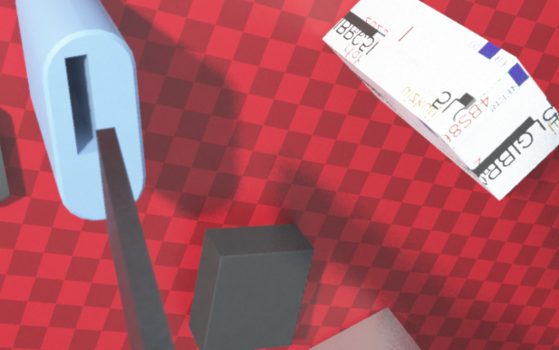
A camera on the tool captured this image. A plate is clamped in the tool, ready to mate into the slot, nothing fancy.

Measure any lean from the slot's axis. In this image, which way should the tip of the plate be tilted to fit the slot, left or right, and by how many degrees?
Left, 4.9 degrees

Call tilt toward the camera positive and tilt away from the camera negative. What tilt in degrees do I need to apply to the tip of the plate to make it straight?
+3.1°

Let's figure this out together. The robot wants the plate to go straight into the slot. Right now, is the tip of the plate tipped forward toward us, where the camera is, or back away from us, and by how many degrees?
Back away from us, 3.1 degrees.

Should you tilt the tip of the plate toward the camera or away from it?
toward
